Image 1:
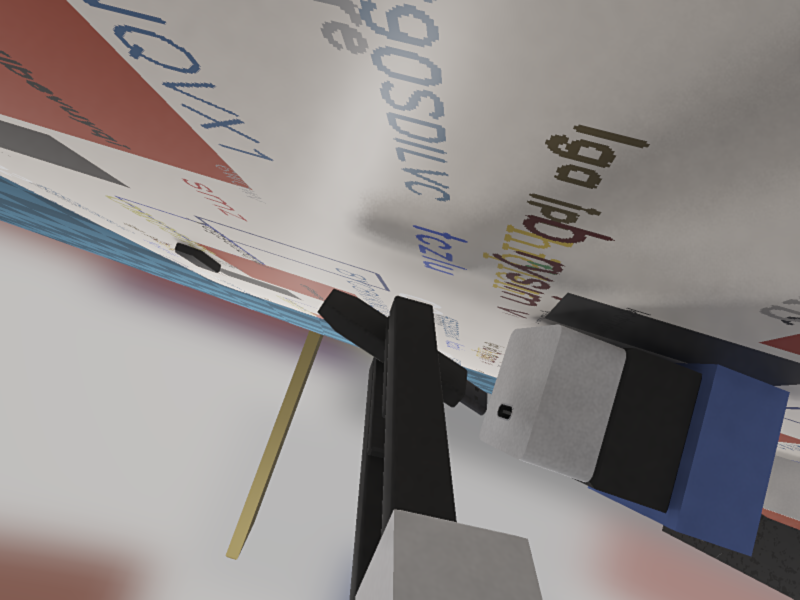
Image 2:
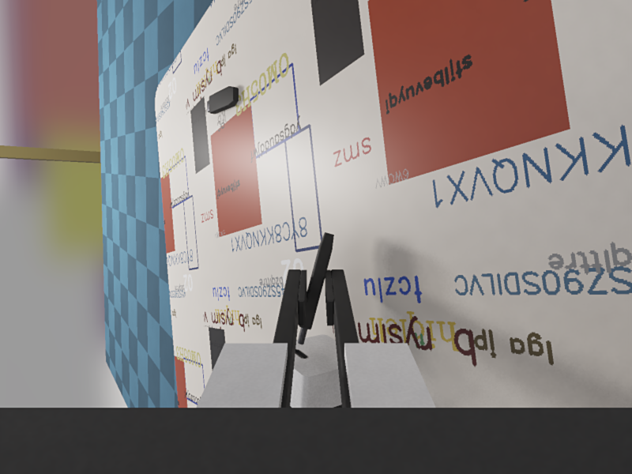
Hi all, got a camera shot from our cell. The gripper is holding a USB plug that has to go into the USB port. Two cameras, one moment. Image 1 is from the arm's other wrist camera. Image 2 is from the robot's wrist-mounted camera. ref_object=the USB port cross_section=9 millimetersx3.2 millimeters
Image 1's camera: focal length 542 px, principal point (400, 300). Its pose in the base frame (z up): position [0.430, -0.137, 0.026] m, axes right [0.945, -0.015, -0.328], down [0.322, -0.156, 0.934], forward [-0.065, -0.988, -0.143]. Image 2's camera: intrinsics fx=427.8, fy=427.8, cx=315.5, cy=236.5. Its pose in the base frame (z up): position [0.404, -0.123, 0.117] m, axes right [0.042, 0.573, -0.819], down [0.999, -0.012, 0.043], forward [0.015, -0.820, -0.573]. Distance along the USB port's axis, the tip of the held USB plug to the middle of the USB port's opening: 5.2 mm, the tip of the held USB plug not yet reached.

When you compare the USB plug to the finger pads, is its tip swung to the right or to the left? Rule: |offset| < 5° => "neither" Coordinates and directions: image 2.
Left
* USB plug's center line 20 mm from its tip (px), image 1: (415, 359)
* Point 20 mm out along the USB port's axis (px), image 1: (428, 384)
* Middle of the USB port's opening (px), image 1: (504, 411)

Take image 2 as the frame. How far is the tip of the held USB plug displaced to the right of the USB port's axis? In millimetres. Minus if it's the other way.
-0.1

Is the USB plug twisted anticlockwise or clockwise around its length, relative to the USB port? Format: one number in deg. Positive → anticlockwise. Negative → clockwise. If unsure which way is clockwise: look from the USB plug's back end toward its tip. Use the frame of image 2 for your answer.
-35
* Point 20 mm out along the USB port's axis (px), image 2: (303, 307)

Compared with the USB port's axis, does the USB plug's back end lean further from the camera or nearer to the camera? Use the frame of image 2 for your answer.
Further
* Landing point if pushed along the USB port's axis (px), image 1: (504, 411)
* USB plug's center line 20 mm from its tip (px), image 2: (313, 294)
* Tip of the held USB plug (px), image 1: (484, 404)
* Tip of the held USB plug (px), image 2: (300, 341)
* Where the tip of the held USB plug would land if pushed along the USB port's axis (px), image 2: (299, 353)
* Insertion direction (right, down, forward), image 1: [0.93, 0.35, 0.13]
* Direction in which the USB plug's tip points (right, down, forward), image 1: [0.83, 0.55, 0.08]

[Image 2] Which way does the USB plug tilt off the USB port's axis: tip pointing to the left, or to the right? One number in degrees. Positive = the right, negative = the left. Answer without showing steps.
-11

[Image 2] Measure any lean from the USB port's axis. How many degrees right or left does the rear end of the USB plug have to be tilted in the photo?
11° left.
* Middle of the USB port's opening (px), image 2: (300, 353)
